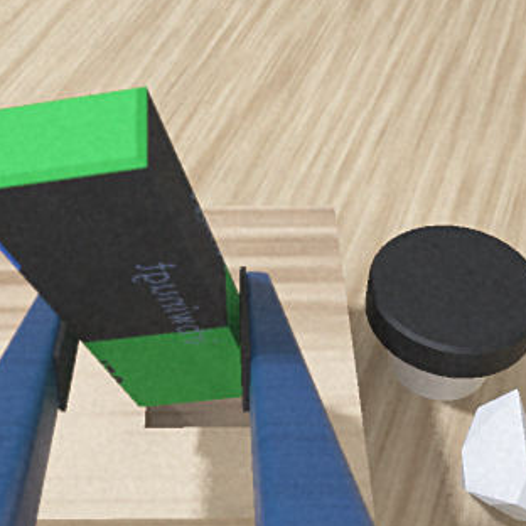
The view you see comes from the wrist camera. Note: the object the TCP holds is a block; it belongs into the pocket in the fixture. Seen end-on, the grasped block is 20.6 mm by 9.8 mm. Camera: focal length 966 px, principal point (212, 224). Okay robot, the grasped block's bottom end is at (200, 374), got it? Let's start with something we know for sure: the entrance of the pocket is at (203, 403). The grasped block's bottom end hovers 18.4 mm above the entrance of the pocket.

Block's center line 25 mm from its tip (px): (162, 315)
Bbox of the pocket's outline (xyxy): [144, 379, 262, 428]
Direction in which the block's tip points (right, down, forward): [0.21, 0.47, 0.86]
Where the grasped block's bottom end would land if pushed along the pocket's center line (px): (202, 436)

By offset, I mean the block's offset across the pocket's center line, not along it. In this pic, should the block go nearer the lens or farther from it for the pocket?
Farther

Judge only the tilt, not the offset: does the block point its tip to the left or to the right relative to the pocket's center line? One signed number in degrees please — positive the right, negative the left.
12

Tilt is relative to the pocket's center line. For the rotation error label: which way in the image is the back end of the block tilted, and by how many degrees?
Left, 12°

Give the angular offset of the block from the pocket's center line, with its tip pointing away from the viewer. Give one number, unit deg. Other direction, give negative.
16

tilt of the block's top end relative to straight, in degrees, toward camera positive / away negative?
+16°
